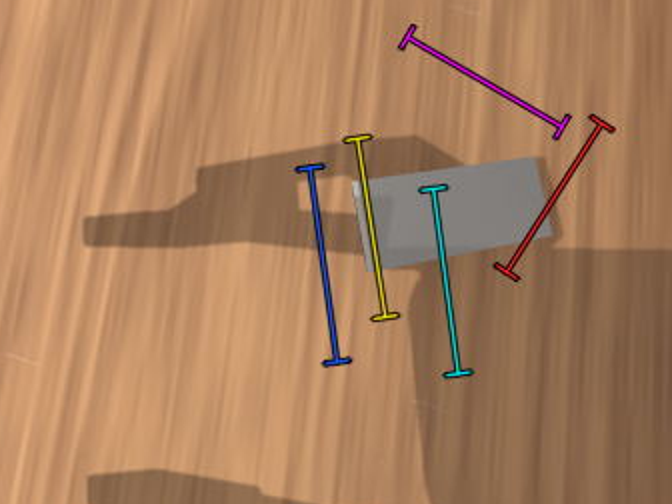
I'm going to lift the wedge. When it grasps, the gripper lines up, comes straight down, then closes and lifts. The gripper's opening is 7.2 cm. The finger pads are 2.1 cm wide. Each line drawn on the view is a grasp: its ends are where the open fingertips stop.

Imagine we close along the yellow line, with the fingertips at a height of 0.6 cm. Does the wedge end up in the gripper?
Yes
